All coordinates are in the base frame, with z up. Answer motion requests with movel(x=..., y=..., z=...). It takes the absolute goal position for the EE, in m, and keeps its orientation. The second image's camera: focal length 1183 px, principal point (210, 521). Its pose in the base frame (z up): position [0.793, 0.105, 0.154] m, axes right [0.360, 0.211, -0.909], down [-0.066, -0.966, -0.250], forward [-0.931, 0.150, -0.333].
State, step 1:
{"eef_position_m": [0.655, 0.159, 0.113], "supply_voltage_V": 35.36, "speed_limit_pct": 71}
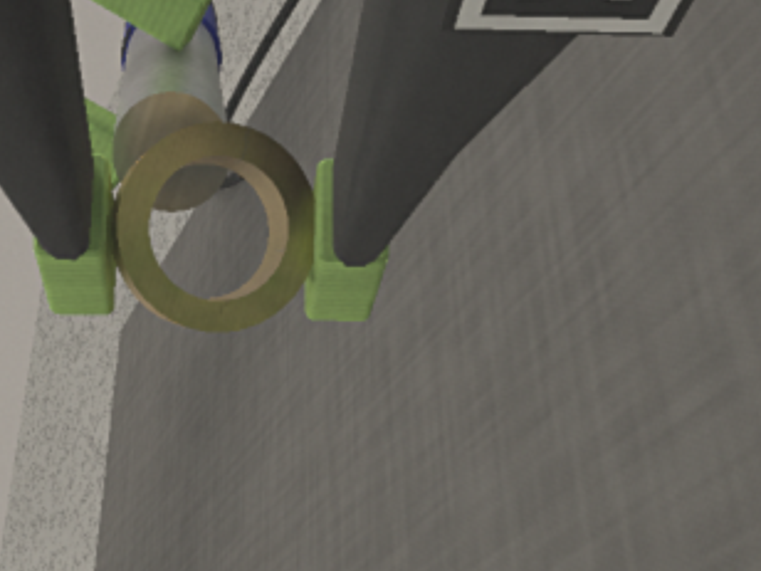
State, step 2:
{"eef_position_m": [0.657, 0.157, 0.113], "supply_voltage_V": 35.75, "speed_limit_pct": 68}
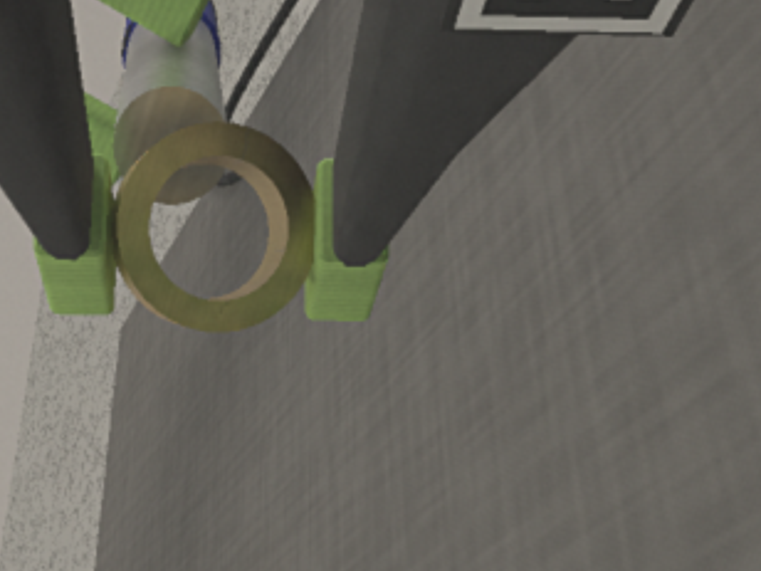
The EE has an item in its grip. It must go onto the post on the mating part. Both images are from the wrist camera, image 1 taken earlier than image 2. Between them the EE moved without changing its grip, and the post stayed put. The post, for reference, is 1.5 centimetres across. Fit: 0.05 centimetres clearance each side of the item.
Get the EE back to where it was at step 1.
movel(x=0.655, y=0.159, z=0.113)
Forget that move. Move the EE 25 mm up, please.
movel(x=0.657, y=0.157, z=0.138)
